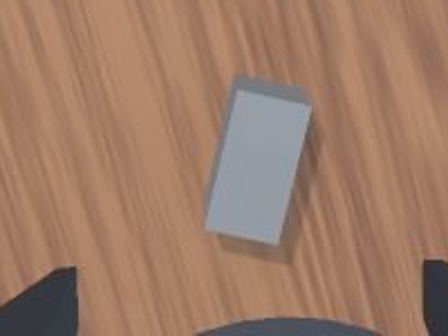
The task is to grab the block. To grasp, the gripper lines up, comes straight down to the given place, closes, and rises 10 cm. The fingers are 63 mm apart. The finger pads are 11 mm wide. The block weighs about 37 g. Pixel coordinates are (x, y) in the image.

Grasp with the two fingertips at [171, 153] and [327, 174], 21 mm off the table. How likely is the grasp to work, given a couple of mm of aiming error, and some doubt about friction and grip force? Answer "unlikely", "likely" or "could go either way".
could go either way
